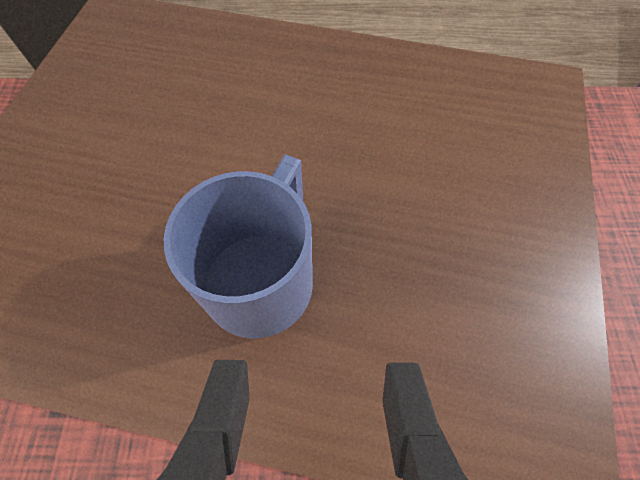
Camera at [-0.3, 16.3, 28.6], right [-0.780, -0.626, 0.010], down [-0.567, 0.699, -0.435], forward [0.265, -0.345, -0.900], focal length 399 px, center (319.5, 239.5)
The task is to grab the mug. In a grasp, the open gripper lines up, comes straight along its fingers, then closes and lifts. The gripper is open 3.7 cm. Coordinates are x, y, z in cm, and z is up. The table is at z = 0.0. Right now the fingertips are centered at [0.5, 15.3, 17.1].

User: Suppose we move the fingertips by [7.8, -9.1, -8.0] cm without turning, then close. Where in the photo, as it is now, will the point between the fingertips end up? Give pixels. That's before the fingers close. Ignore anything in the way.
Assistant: [310, 182]

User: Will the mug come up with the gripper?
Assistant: No.
